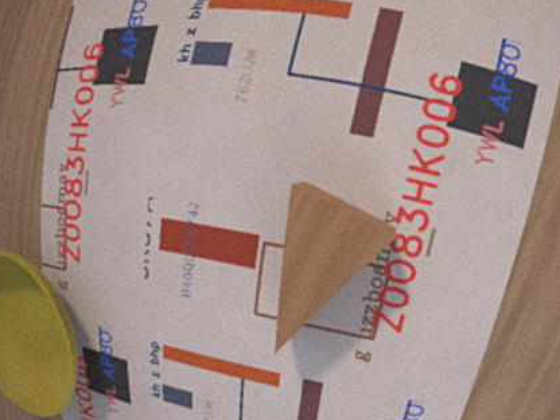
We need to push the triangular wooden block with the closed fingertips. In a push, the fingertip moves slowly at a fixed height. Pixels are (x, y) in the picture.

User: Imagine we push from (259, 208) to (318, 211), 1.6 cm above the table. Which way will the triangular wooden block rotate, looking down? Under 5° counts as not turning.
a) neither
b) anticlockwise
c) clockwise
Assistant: c

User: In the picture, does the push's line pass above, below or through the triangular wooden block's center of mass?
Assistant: Above it

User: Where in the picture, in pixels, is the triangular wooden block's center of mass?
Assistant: (323, 254)

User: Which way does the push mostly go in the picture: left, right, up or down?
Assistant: right
